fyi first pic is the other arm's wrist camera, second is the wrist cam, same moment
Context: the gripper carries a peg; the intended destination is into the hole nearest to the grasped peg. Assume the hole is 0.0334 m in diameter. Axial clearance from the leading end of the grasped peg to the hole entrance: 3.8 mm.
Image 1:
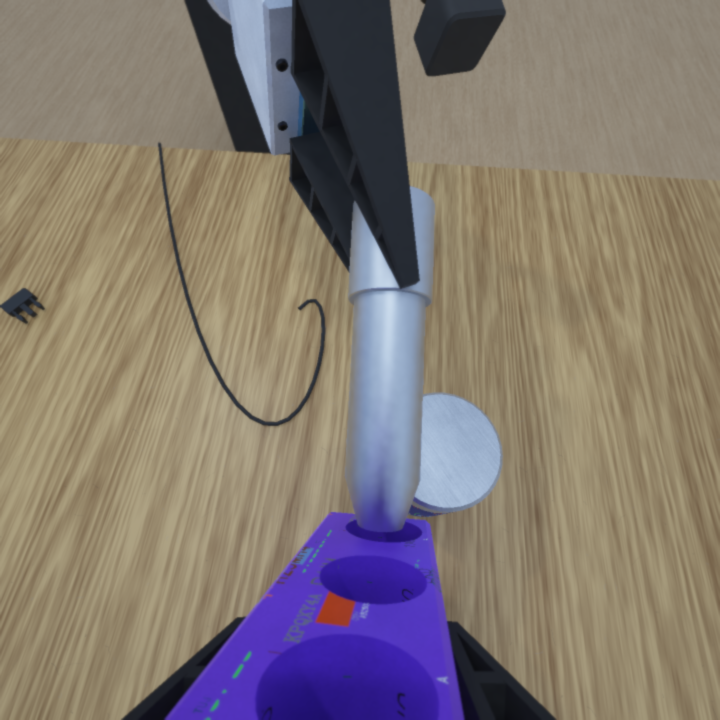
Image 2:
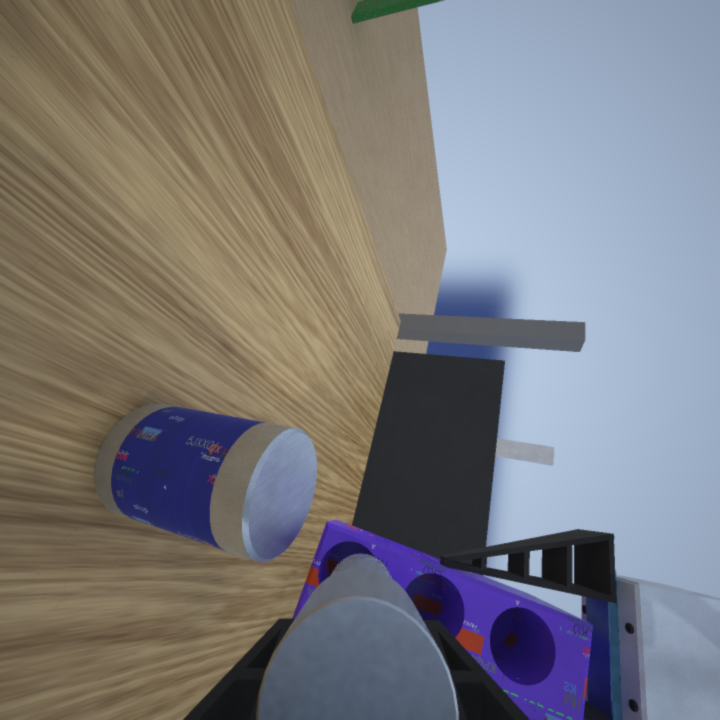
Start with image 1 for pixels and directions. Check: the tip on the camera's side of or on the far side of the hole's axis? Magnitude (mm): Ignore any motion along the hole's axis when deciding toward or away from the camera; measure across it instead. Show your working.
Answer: Tip at x=380, y=524, hole at x=383, y=528
Gap along the axis ≈ 3.8 mm
Pushed straight in, it lands at x=379, y=534
Its miss has a component of 5.6 px towards the camera
Scale that way ≈ 0.76 px/mm
Offset = 5.6 / 0.76 = 7.4 mm
Answer: Camera's side, 7.4 mm
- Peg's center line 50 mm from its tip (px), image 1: x=385, y=404
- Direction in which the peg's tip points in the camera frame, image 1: [-0.05, 0.99, -0.12]
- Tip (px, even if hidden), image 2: x=361, y=583
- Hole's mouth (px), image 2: x=348, y=574
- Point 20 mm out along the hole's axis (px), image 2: x=347, y=580
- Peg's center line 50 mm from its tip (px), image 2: x=360, y=604
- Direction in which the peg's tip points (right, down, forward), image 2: [0.01, 0.37, 0.93]
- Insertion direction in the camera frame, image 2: [0.01, 0.37, 0.93]
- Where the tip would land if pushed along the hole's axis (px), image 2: x=361, y=582

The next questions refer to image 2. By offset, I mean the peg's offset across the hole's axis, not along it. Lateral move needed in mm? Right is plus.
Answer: -6.8 mm
